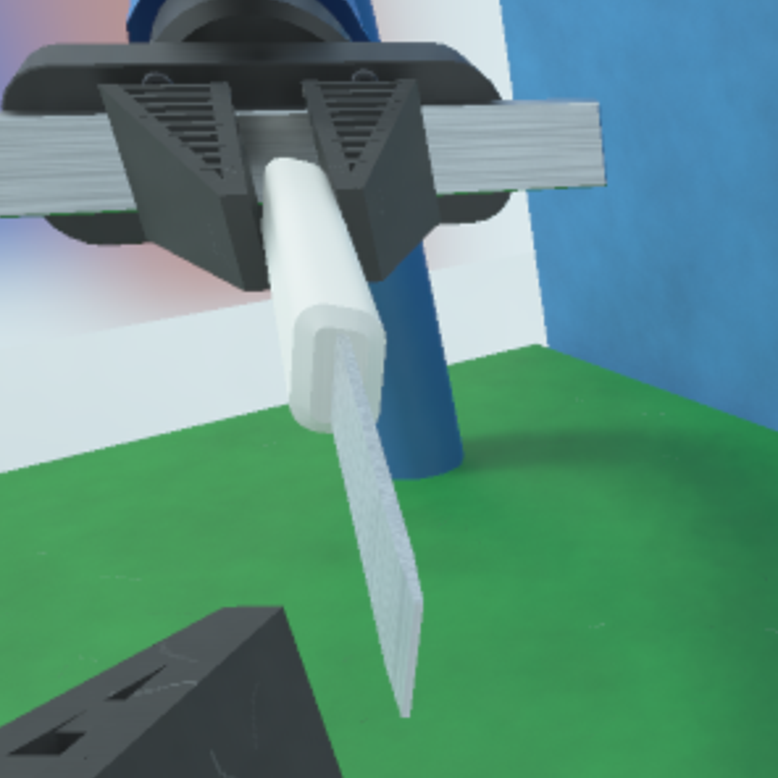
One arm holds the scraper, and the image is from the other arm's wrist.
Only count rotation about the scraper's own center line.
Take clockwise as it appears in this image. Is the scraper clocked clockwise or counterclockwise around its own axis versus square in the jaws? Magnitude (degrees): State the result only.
clockwise, 16°

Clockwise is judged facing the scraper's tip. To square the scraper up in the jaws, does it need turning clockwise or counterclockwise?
counterclockwise

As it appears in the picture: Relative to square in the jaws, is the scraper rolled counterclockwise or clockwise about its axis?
clockwise

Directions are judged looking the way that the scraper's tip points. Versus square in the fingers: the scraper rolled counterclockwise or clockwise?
counterclockwise
